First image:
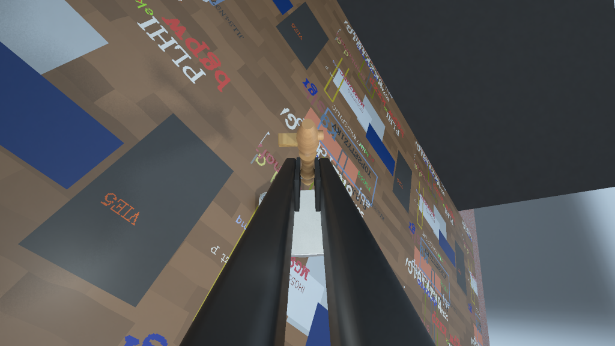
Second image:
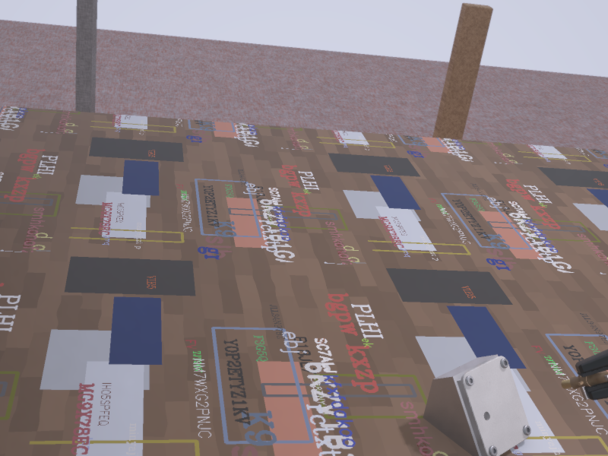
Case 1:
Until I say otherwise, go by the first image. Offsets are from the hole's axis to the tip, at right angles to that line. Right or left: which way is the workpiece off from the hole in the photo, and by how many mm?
Right, 15.1 mm
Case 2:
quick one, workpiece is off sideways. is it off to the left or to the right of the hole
to the right
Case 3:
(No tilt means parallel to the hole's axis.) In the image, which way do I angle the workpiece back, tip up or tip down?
Tip down
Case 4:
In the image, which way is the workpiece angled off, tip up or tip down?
Tip up
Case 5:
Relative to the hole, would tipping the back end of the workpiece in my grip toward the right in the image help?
No
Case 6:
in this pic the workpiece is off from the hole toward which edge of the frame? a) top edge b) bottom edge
b
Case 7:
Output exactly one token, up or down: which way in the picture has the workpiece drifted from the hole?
down
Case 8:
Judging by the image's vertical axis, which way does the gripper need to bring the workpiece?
Up
